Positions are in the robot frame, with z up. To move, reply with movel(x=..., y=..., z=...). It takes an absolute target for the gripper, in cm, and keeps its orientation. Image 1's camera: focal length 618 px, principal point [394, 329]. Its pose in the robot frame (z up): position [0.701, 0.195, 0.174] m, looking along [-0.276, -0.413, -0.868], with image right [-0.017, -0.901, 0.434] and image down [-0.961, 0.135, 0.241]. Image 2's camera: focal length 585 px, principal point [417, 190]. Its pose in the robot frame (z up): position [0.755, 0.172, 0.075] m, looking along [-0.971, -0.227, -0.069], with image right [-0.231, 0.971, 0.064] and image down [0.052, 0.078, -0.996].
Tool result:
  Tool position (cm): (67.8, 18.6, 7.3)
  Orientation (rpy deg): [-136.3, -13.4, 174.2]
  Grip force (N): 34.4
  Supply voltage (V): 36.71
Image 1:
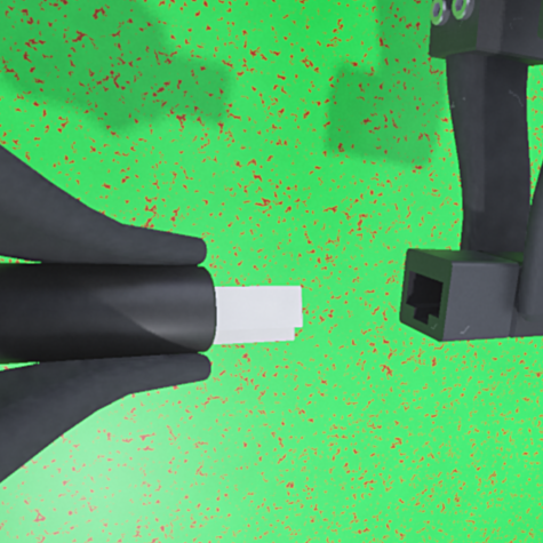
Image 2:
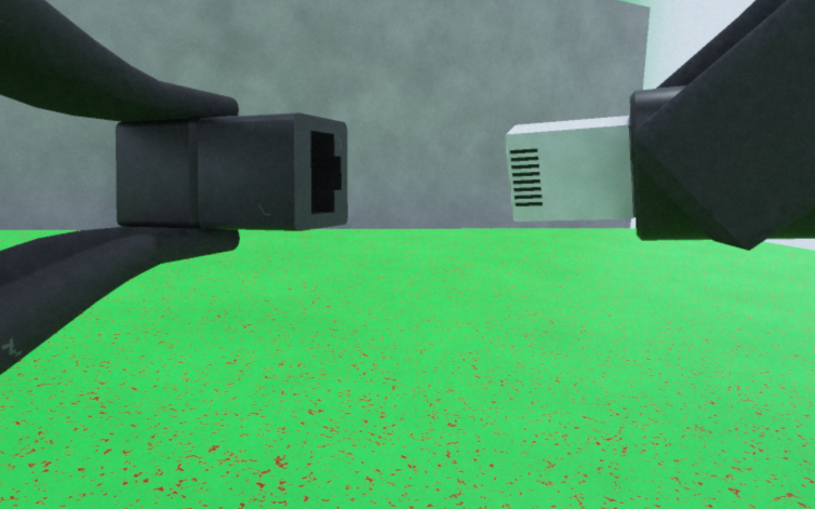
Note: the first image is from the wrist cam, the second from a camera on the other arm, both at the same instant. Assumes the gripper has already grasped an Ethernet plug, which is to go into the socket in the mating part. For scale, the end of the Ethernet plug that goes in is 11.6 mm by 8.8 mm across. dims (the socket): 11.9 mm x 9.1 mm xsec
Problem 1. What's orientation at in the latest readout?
[-136.3, -13.4, 174.2]

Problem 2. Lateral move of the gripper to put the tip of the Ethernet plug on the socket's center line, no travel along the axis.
movel(x=68.0, y=18.6, z=7.3)
